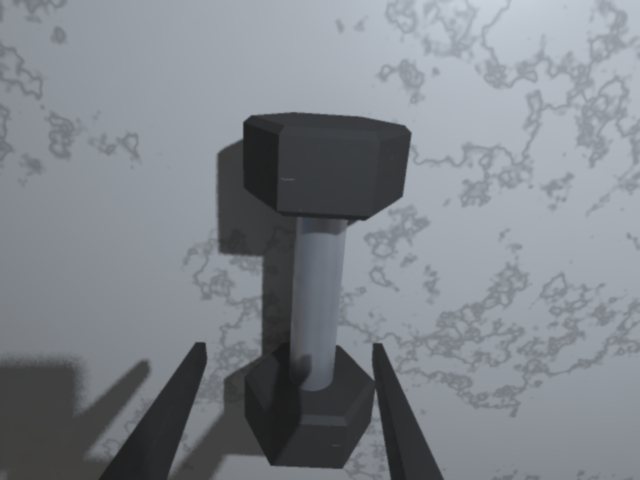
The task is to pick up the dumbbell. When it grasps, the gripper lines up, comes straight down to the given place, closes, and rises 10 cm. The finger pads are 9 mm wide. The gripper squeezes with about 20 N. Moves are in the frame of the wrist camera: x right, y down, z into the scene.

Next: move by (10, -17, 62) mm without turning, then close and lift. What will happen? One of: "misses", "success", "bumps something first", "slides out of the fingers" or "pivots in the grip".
success

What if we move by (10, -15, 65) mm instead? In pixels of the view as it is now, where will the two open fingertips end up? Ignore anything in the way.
(260, 288) and (376, 288)

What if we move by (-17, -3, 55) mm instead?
(202, 315) and (324, 316)
